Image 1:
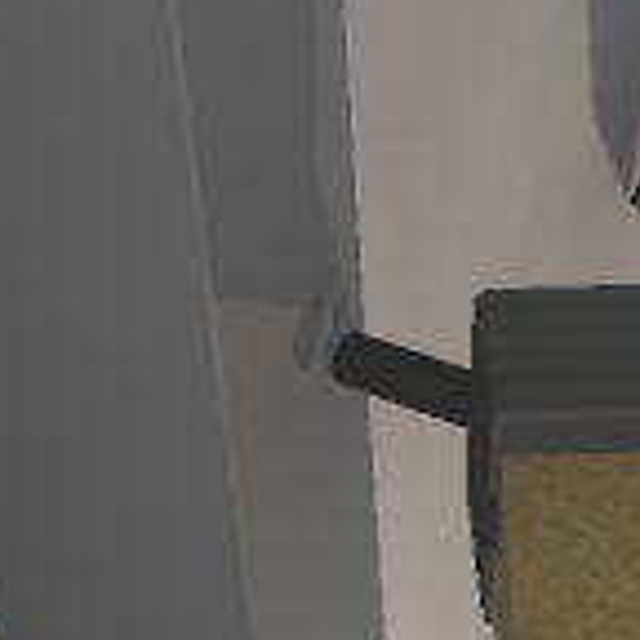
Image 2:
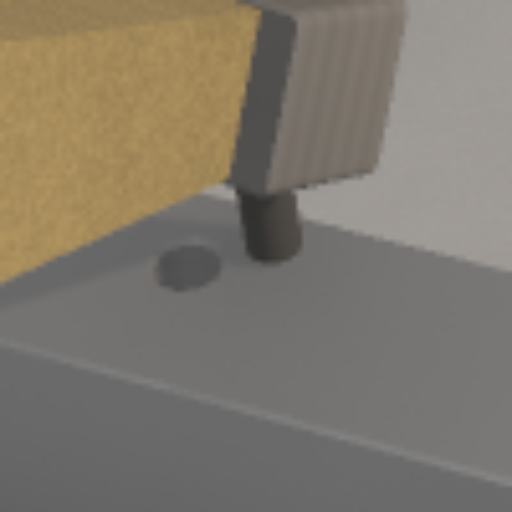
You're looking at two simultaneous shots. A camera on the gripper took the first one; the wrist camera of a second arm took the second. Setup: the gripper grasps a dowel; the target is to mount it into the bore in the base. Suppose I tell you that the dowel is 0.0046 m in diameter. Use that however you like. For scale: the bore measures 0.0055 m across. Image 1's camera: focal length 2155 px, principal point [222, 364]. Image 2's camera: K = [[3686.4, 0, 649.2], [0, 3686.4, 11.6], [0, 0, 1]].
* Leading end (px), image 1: [342, 355]
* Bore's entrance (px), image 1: [313, 331]
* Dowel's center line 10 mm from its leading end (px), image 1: [451, 393]
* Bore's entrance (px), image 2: [186, 263]
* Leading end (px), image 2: [275, 248]
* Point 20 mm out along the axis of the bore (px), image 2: [150, 72]
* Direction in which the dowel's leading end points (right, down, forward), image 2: [0.06, 0.78, 0.63]
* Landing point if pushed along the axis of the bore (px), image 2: [275, 249]
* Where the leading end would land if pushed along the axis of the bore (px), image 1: [341, 355]

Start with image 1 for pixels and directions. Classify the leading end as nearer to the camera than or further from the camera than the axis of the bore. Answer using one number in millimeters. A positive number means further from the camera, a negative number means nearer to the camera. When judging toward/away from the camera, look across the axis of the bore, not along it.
+7

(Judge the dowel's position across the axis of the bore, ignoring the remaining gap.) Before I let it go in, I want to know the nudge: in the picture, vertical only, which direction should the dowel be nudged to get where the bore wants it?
Up

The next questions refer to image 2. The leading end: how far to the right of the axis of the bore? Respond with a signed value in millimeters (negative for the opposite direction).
+7

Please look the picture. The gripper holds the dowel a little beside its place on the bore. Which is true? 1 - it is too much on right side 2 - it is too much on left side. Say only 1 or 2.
1
